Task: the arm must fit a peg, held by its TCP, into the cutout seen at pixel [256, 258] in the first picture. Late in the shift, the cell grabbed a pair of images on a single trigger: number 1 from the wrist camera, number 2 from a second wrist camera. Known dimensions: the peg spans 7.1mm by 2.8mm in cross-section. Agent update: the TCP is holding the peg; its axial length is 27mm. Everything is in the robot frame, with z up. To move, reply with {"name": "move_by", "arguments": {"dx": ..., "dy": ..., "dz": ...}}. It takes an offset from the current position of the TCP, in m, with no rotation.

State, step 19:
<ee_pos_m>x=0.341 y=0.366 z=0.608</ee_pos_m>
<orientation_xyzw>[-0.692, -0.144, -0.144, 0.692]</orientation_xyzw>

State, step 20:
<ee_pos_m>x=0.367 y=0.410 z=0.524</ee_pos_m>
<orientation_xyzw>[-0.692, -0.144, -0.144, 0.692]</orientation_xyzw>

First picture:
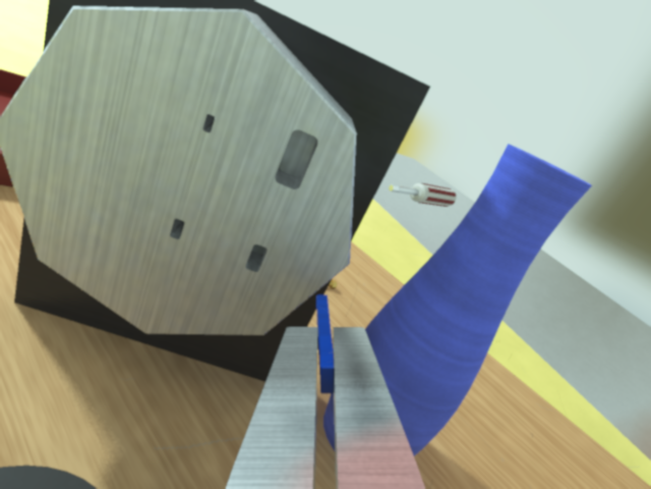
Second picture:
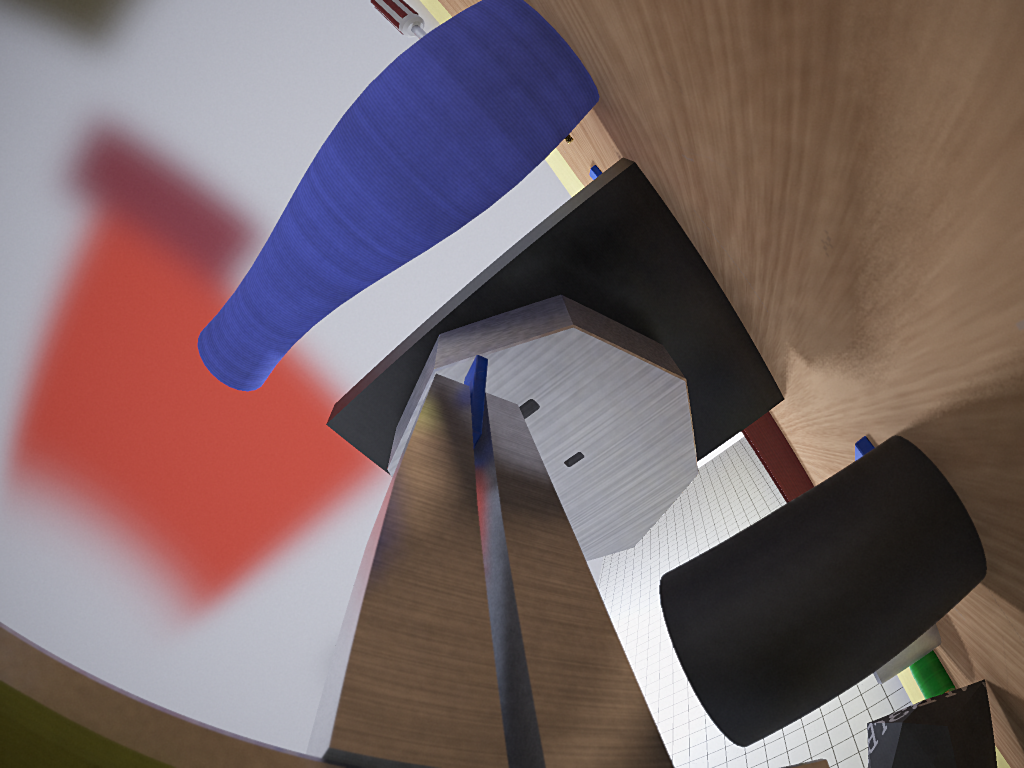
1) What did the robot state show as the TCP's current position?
x=0.367 y=0.410 z=0.524
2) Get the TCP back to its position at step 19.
{"name": "move_by", "arguments": {"dx": -0.026, "dy": -0.044, "dz": 0.084}}
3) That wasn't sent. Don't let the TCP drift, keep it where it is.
{"name": "move_by", "arguments": {"dx": 0.000, "dy": 0.000, "dz": 0.000}}
